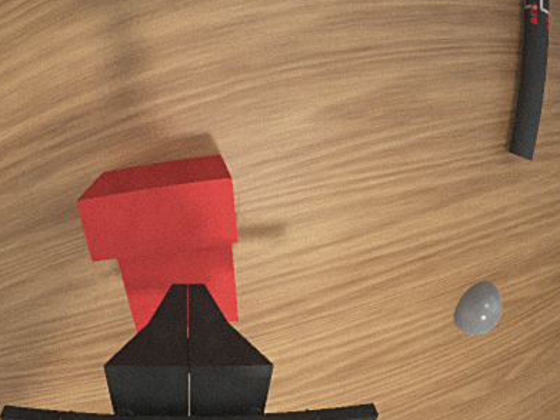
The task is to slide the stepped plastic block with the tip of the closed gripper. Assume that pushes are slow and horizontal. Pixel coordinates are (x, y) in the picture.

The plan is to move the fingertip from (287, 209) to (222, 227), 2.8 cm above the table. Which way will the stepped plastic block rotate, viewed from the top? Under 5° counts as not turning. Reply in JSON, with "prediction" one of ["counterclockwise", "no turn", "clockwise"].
{"prediction": "no turn"}
